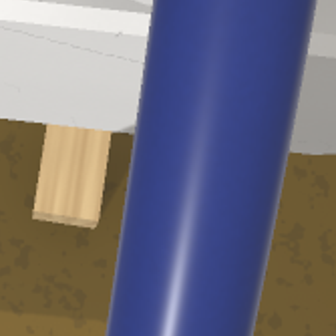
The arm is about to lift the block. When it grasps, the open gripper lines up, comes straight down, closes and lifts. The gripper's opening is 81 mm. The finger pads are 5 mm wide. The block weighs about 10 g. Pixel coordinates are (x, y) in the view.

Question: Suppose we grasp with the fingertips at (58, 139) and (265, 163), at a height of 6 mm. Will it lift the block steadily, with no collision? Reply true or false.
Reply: false
